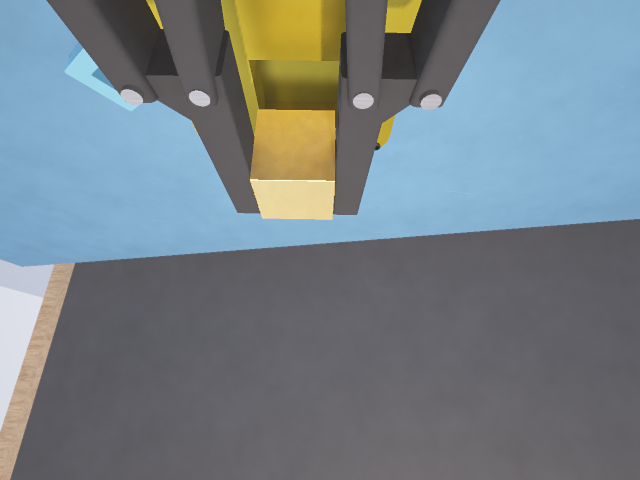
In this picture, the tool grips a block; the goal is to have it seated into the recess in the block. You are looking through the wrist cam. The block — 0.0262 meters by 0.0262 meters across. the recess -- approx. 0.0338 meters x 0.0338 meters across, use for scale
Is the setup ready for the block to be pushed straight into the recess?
Yes. It's lined up and straight, so slide it straight in.
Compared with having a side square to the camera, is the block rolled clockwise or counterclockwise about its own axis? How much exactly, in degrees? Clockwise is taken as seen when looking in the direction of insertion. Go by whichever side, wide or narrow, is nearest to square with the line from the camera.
5° counterclockwise
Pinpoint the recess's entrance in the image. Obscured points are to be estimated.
[300, 97]
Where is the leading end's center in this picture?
[298, 135]
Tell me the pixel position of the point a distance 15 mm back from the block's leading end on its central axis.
[296, 169]
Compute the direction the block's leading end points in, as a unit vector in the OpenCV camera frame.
[0.01, -0.92, 0.40]
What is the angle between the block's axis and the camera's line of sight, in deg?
51
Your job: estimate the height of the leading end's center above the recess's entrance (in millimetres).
17.2
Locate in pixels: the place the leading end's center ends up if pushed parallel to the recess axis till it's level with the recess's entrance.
[300, 99]
